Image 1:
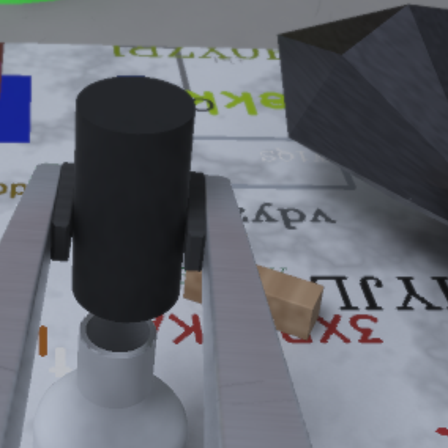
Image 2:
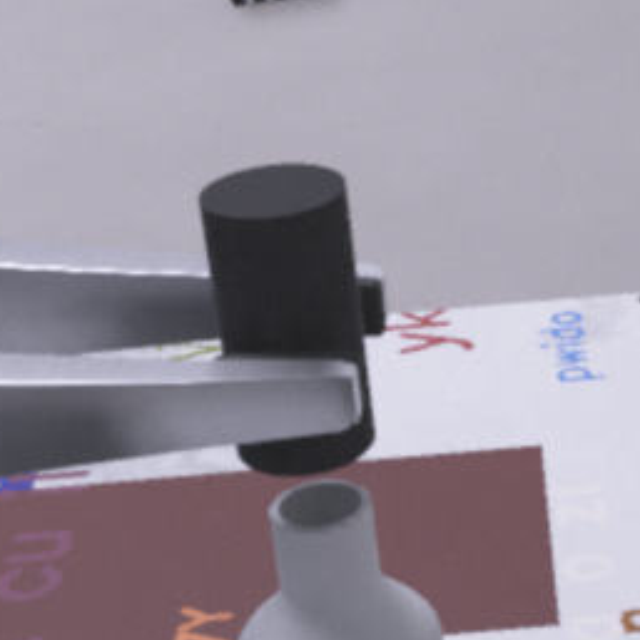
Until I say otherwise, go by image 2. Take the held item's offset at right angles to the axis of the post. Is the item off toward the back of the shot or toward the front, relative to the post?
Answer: Toward the front
